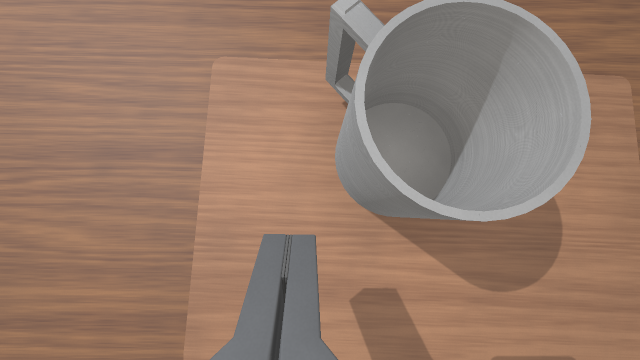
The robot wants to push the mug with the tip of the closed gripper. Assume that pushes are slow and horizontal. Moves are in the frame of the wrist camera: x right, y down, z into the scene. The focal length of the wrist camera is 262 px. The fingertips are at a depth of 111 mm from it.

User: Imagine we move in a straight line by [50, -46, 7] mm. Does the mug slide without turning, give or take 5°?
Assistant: Yes.
